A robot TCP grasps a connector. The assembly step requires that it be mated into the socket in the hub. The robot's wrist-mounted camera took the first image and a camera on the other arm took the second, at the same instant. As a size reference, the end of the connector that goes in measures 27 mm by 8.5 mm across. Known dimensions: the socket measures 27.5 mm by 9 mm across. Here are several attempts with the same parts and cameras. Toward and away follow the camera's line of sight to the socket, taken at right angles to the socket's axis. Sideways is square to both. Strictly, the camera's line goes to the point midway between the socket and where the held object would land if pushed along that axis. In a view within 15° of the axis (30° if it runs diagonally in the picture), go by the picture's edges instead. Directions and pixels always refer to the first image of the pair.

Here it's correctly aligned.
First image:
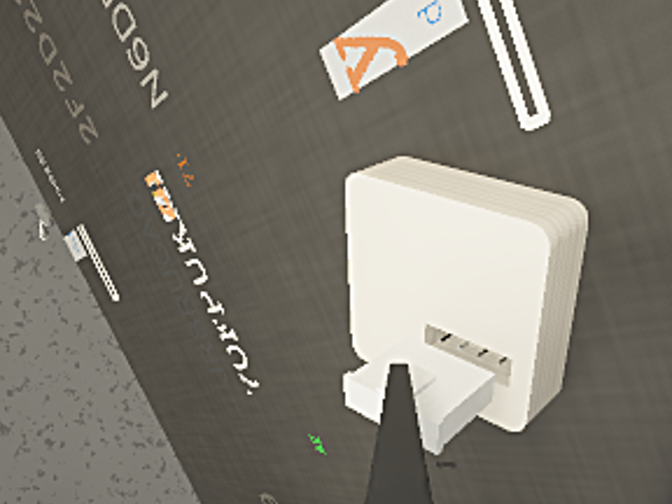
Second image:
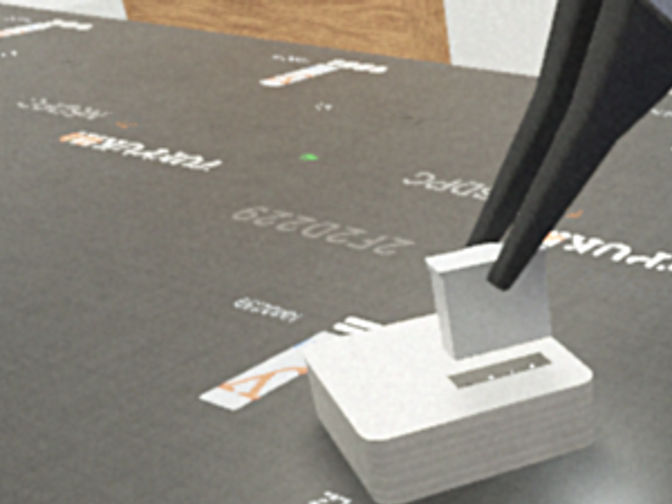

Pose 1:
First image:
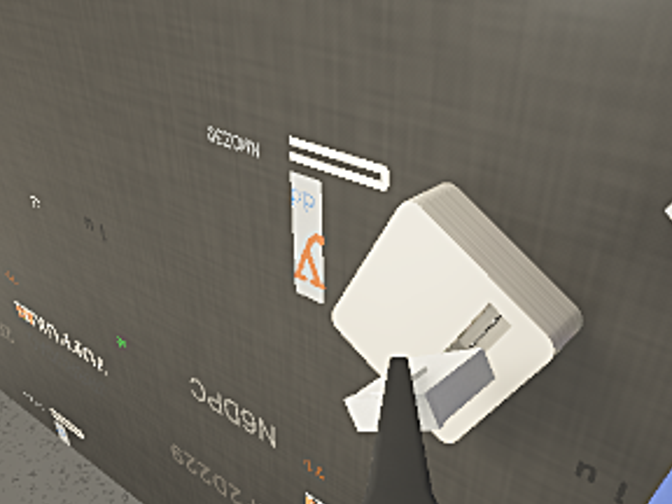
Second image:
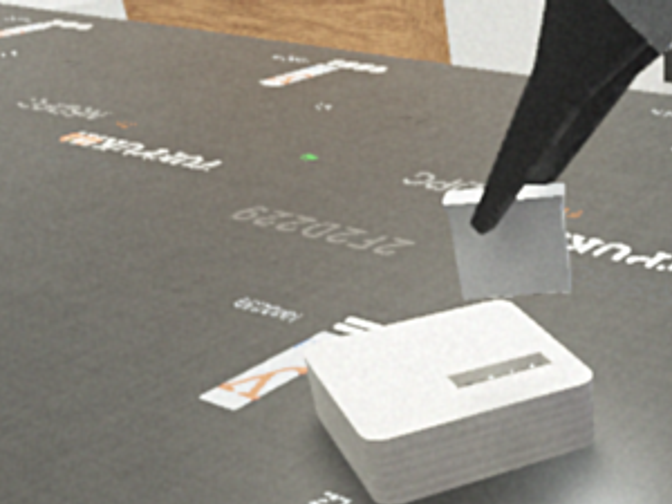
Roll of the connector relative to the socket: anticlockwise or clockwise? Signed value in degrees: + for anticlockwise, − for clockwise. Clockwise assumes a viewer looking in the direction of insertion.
-28
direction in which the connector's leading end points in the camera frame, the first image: [0.63, -0.41, 0.65]

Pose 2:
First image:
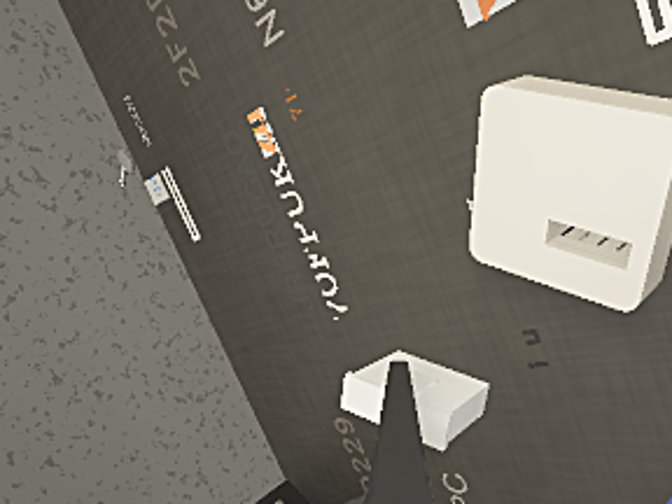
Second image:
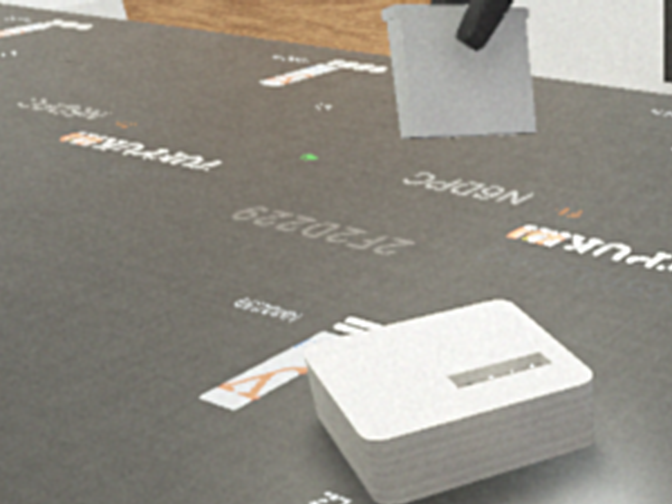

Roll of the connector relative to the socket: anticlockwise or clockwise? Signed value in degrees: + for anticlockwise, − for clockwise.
1

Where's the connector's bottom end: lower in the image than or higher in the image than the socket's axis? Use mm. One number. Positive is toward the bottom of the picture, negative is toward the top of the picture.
5
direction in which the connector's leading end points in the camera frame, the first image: [0.51, -0.22, 0.83]
